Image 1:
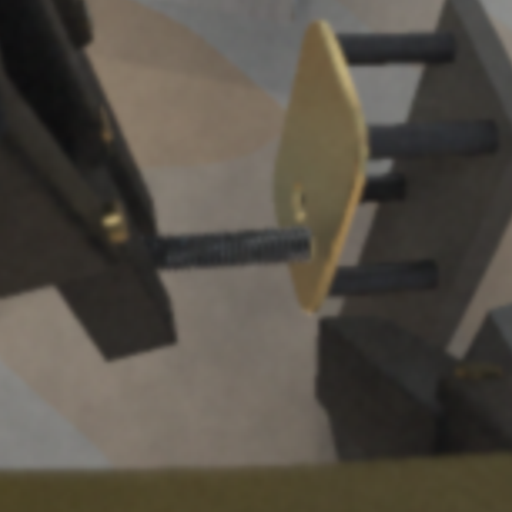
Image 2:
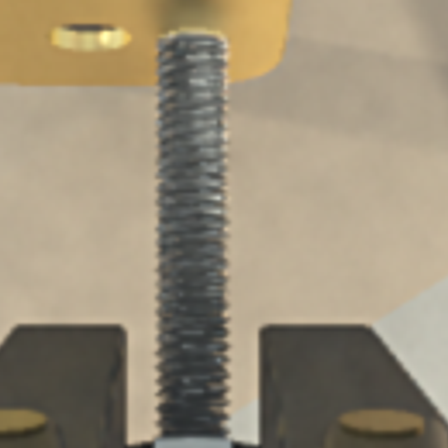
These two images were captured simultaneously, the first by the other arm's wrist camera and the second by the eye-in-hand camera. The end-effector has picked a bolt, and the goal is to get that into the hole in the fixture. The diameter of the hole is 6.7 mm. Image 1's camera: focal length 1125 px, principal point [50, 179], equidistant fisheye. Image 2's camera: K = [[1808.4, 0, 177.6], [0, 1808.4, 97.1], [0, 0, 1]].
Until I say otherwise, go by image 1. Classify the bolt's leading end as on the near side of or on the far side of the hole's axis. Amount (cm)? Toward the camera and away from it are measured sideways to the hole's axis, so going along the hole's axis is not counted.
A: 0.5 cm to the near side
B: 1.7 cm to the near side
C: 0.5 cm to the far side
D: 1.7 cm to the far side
A
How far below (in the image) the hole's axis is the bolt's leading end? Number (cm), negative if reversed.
0.7
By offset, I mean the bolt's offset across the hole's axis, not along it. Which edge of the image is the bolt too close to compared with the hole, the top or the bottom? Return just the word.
bottom
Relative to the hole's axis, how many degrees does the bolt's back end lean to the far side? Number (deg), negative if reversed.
0
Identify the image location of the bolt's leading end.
[308, 244]
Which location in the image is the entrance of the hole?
[298, 202]
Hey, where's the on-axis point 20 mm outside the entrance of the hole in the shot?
[175, 209]
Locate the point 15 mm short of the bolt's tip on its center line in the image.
[214, 250]
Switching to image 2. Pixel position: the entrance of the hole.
[88, 37]
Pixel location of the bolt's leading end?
[192, 40]
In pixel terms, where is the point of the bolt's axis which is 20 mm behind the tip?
[192, 286]
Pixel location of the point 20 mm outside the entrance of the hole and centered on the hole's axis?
[84, 284]
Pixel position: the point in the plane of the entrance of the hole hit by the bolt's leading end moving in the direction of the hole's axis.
[192, 38]
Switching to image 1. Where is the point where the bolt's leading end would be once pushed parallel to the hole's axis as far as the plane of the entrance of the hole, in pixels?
[309, 244]
